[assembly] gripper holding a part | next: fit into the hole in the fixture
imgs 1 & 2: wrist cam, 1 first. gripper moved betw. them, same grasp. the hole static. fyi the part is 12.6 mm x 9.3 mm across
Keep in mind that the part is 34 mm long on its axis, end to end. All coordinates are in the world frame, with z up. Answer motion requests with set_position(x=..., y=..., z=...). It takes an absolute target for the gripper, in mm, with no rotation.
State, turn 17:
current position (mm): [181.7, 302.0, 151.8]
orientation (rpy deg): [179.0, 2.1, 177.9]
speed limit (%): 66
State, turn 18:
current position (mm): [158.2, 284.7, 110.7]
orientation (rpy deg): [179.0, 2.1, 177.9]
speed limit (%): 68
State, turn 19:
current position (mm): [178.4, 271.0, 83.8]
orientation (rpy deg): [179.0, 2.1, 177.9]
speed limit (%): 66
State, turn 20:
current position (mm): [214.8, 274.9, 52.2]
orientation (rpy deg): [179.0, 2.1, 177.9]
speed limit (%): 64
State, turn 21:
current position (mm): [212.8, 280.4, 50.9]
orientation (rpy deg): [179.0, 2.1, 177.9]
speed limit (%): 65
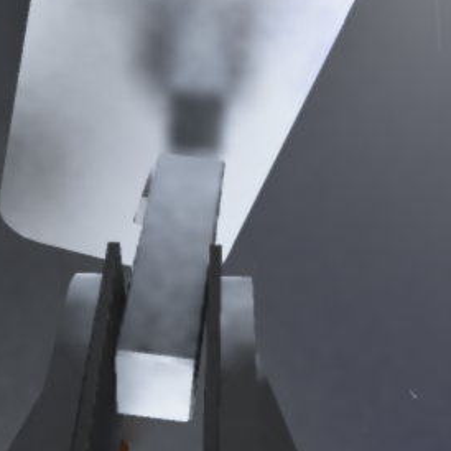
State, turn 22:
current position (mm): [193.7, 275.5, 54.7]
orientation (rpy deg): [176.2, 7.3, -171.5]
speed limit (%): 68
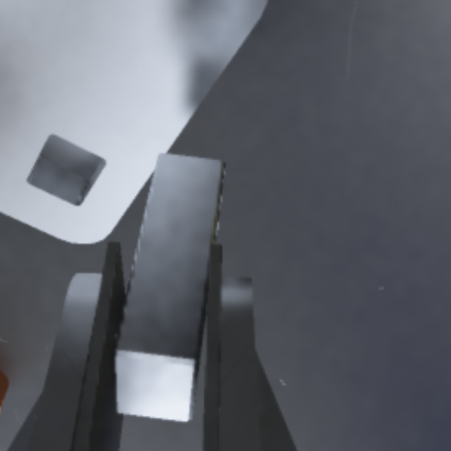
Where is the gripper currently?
[193.7, 275.5, 54.7]
